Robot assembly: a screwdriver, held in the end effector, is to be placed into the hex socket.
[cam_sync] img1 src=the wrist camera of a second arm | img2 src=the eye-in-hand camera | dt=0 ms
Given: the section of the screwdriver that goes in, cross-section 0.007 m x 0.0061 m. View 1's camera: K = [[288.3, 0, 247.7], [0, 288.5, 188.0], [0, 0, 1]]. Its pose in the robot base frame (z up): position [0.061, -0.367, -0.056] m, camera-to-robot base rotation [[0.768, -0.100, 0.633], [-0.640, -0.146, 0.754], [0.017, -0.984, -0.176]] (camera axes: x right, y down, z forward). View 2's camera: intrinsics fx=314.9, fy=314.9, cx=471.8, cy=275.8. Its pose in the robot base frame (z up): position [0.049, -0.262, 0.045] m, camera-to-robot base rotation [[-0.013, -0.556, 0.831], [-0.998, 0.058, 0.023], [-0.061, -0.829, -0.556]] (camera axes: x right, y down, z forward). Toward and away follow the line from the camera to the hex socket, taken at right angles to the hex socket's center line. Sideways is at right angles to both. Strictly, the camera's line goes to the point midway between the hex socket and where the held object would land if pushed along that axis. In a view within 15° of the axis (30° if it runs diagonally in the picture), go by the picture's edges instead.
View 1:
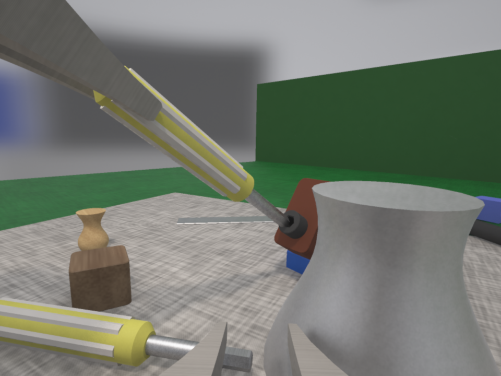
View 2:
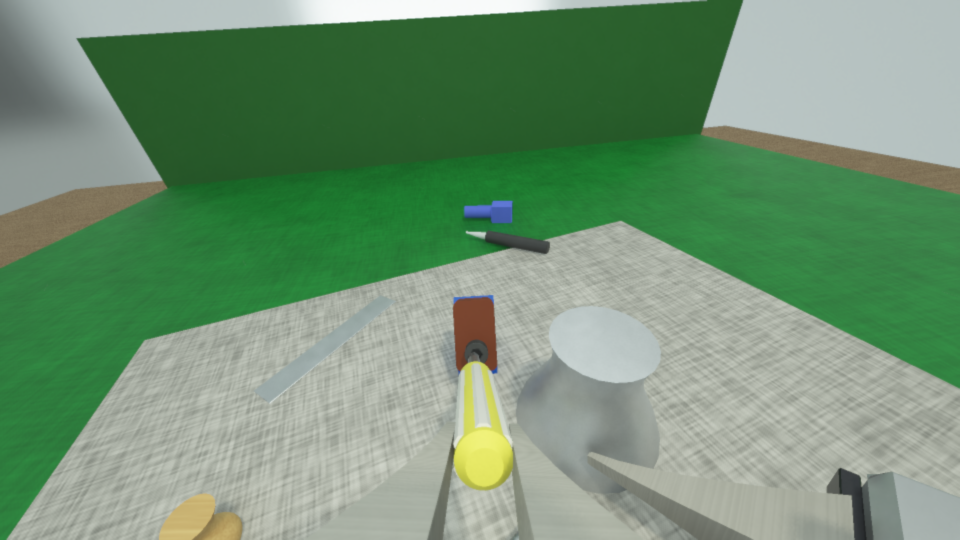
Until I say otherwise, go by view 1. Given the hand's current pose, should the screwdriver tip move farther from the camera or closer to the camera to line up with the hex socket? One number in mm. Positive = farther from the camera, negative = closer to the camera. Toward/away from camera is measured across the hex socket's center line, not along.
-2
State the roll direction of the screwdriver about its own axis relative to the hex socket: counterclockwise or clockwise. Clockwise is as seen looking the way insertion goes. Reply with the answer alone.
Counterclockwise
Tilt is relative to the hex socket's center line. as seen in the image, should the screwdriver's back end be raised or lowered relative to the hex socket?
it should be lowered.
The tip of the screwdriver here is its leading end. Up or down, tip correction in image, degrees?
Up 2.8°
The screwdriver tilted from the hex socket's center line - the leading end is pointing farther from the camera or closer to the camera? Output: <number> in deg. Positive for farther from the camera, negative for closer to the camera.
+2.0
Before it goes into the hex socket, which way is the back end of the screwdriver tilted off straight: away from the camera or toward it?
The back end is tilted 2.0° toward the camera.
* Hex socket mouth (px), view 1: (288, 221)
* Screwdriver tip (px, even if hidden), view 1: (284, 222)
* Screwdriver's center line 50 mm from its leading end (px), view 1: (232, 180)
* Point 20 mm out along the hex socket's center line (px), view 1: (268, 207)
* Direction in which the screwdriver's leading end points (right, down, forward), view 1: [0.59, 0.48, 0.65]
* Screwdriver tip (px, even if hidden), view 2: (473, 357)
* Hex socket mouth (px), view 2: (476, 354)
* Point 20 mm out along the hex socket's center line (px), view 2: (476, 364)
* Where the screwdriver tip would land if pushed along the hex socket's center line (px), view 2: (473, 357)
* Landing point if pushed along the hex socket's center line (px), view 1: (285, 222)
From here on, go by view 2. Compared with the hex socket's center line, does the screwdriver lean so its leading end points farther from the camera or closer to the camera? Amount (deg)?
Farther, 2.5 deg
